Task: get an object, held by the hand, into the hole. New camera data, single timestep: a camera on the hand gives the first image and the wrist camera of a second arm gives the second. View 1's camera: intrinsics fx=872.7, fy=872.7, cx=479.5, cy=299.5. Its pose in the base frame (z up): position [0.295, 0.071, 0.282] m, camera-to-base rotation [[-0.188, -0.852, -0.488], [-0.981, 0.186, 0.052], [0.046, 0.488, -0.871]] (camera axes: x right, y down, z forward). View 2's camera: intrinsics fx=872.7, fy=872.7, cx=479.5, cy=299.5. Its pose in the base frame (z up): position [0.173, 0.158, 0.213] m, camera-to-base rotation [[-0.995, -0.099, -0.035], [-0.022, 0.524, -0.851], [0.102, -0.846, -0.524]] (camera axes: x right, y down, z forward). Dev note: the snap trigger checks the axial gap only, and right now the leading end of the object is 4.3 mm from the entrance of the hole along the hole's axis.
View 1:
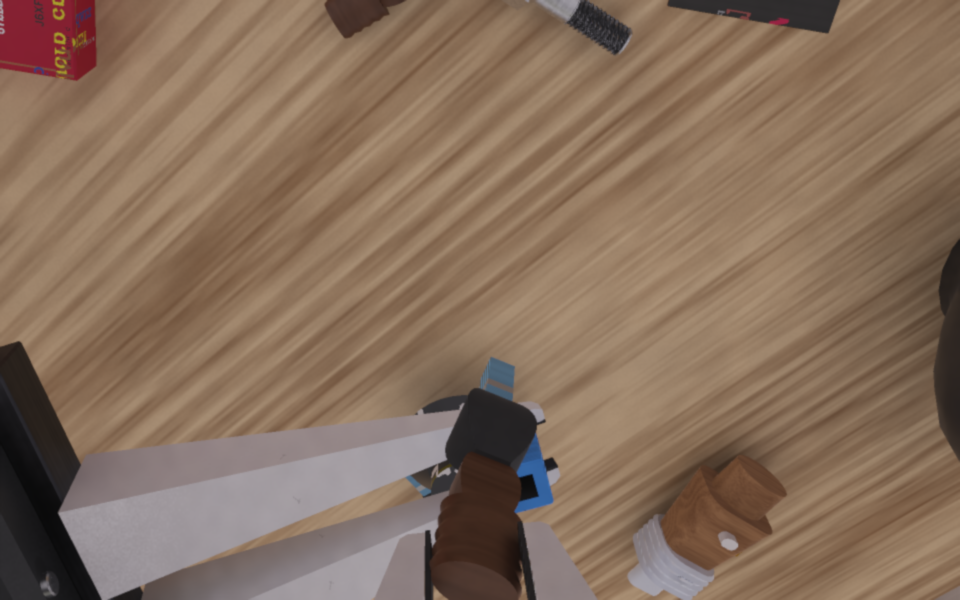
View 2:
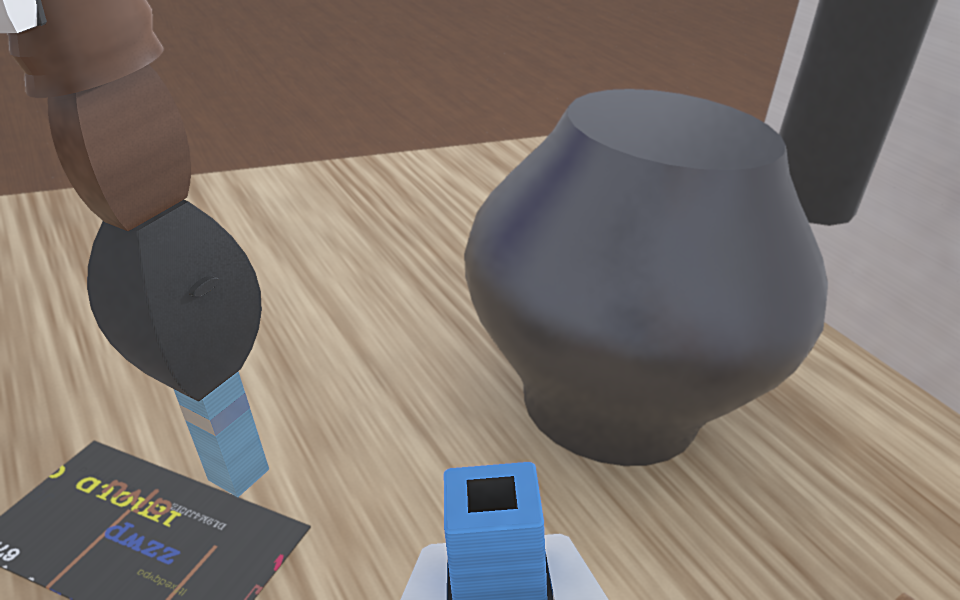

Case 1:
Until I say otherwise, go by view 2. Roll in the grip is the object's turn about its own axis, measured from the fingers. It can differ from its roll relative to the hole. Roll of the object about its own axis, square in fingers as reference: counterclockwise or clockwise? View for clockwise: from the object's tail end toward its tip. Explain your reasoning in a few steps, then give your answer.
Across its tip, its midline runs from [223, 490] to [255, 462]
Square in the fingers, that would run from [231, 492] to [246, 460]
So it's rolled about 27° clockwise
Answer: clockwise
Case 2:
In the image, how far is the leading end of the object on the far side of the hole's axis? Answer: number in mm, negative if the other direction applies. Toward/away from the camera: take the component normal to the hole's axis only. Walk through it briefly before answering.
View 2: tip at [239, 476], hole at [491, 494]
View 1: tip at [497, 371], hole at [522, 488]
Let g be the gap along the axis, d the offset away from view 2's camera, and s the offset to the right in view 2
s ≈ -29.4 mm
In view 2 it looks 4.5 mm out along the axis: 0.75 g + 0.65 d + 0.12 s = 4.5
In view 1 it looks -0.3 mm across the axis (right is positive): 0.97 d + 0.26 s = -0.3
Solving: g = 4.1 mm, d = 7.6 mm
Answer: 7.6
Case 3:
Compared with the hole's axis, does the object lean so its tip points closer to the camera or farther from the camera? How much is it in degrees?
farther, 7 degrees
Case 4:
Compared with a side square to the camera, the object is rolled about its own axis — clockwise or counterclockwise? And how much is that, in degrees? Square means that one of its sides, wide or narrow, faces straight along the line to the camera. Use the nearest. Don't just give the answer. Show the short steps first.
Across its tip, its midline runs from [223, 490] to [255, 462]
Square to the camera, that would run from [217, 484] to [260, 467]
So it's rolled about 30° counterclockwise
Answer: counterclockwise, 30 degrees
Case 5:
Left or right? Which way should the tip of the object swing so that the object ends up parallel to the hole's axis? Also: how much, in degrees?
left, 2 degrees
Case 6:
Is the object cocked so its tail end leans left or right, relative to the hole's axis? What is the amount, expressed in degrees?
left, 2 degrees
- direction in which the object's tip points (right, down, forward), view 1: [0.06, -0.34, 0.94]
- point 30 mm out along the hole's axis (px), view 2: [474, 274]
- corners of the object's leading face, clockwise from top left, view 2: [208, 481], [240, 454], [269, 470], [238, 498]
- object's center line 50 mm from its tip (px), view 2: [102, 82]
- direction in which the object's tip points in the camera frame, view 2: [0.08, 0.81, 0.59]
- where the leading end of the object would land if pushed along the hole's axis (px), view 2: [246, 502]
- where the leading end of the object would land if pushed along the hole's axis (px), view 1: [496, 363]
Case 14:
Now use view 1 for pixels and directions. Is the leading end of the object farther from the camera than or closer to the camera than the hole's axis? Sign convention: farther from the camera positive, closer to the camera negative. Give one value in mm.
-30.3
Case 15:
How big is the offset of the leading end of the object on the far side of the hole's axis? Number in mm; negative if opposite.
-30.3
